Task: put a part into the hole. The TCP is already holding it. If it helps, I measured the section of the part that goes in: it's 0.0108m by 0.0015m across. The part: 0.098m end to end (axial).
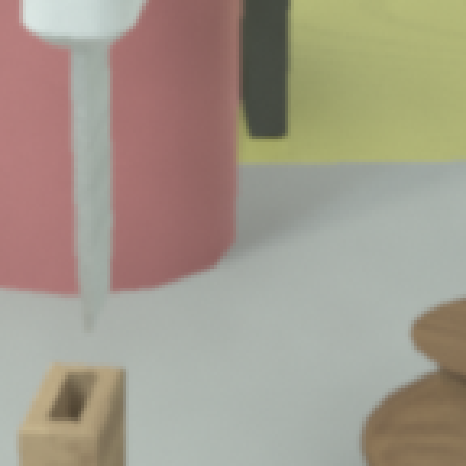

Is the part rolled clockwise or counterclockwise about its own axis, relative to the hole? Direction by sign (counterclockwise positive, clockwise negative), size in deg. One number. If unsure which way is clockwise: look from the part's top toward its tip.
-2

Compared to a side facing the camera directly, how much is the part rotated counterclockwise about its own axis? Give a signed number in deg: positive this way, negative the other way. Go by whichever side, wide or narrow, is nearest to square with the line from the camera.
-12

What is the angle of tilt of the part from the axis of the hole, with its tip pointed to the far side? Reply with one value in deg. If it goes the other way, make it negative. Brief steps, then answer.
Tip at (97, 311)
30 mm back along its center line: (90, 51)
If it were straight, that would be at (94, 36)
The difference has a component of 11.6 px to the near side
At about 2.79 px/mm, that's 11.6 / 2.79 = 4.2 mm
Its top leans asin(4.2 / 30) = 8° that way, so its tip points to the far side
Answer: 8

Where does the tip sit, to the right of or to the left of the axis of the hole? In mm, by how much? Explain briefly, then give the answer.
Tip at (97, 311), hole at (73, 395)
Gap along the axis ≈ 9.9 mm
Pushed straight in, it lands at (97, 396)
Its miss has a component of 24.4 px right
Scale that way ≈ 9.29 px/mm
Offset = 24.4 / 9.29 = 2.6 mm
Answer: 2.6 mm right
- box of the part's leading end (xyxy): [84, 290, 109, 333]
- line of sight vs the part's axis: 60 degrees
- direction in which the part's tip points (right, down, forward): [0.04, 0.85, 0.53]
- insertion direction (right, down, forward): [0.02, 0.91, 0.40]
